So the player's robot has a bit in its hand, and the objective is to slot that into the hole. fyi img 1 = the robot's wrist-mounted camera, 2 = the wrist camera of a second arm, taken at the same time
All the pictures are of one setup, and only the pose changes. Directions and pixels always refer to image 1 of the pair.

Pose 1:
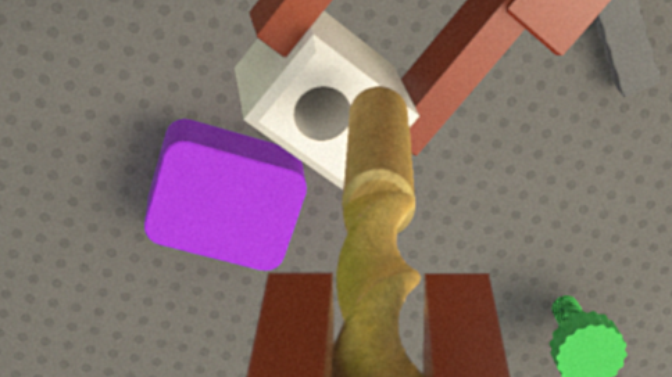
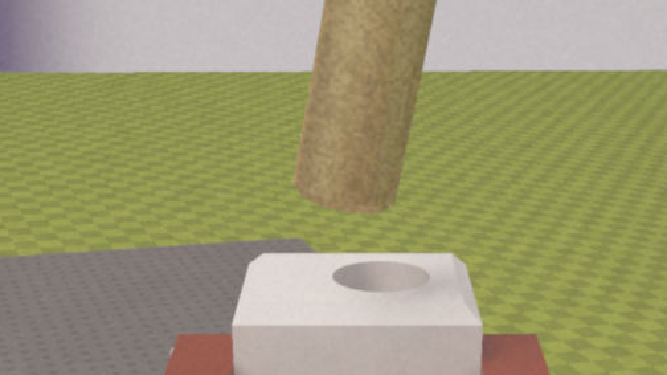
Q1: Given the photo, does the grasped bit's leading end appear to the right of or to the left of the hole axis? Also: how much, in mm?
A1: 12 mm right
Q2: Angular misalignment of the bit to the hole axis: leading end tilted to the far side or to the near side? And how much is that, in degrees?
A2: 8° to the far side
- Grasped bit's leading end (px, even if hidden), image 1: (378, 113)
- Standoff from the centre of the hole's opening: 13 mm

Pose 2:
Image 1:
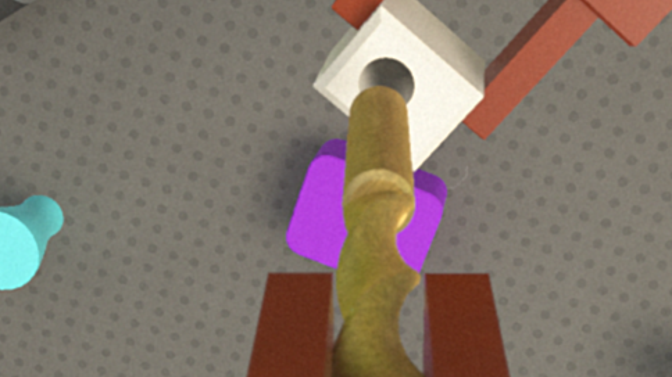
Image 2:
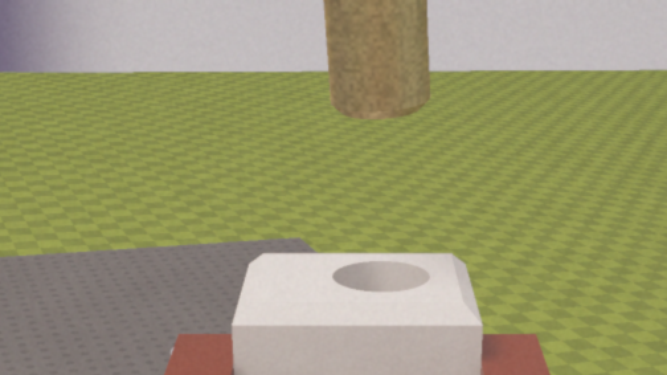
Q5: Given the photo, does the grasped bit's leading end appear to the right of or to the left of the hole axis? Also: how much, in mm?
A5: 0 mm
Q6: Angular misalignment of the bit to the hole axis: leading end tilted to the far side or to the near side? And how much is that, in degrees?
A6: 1° to the far side
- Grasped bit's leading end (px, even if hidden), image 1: (378, 113)
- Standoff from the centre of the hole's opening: 23 mm
